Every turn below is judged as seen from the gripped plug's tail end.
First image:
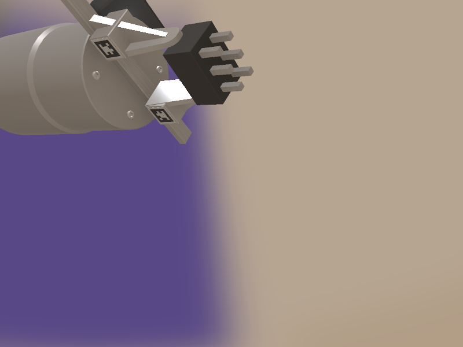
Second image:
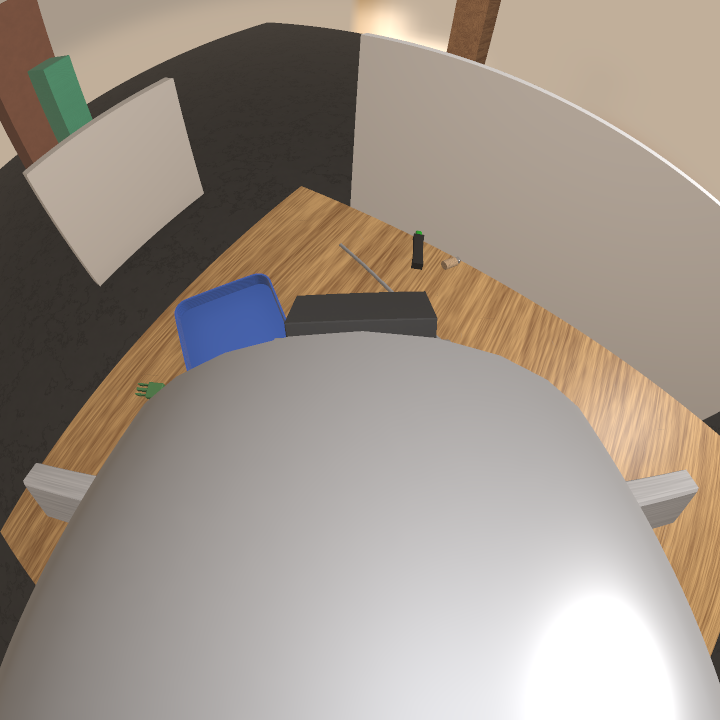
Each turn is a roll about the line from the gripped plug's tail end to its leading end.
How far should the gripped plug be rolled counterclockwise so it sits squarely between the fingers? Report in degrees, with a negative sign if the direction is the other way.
-2.6
